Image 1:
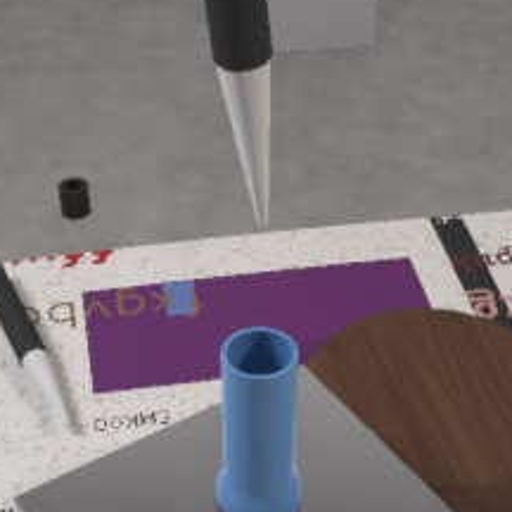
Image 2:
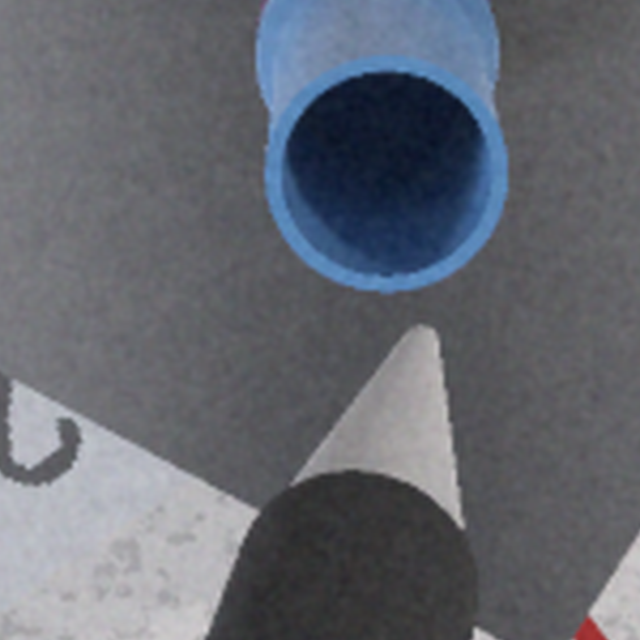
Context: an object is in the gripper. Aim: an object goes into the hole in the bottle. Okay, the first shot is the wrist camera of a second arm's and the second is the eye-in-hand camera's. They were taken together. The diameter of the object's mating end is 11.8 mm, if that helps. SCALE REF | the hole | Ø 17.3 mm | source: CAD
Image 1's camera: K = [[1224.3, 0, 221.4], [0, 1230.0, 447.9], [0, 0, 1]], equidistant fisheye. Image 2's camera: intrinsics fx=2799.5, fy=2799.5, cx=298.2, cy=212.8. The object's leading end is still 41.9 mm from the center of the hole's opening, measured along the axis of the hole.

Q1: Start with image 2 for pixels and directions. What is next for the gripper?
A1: Swing the object's tail end 6° right, pivoting on its leading end. Then push it straight in.
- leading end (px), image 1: [263, 223]
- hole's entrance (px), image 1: [259, 352]
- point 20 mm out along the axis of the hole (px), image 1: [259, 291]
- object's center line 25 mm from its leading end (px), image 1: [251, 129]
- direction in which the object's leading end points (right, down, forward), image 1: [0.12, 0.72, 0.68]
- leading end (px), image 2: [420, 341]
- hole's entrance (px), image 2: [386, 174]
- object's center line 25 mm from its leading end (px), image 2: [387, 468]
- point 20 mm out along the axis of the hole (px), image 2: [391, 236]
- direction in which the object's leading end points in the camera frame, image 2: [0.12, -0.25, 0.96]
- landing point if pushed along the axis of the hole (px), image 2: [405, 193]
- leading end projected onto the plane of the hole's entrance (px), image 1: [262, 358]

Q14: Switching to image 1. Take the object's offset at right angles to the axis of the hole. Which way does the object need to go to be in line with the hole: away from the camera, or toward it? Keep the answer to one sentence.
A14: It needs to go away from the camera.

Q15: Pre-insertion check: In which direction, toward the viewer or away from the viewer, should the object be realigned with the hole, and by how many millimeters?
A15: Away from the viewer, 2.1 mm
